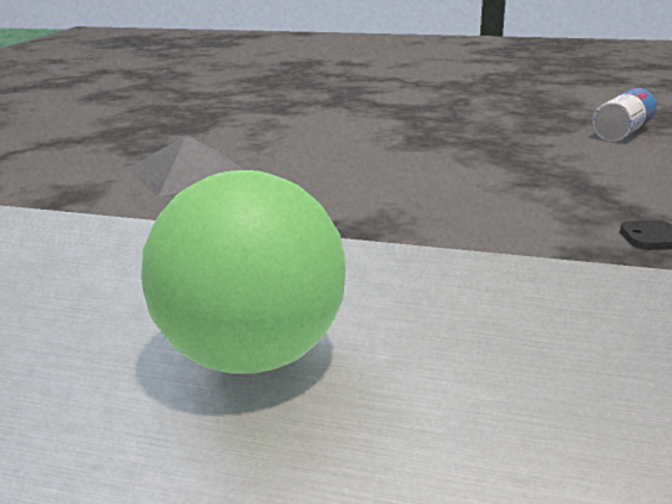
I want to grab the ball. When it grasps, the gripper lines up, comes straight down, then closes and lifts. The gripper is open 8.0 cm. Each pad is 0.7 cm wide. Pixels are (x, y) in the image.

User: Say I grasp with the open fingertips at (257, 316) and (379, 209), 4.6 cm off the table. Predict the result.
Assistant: It slips out as the fingers close.
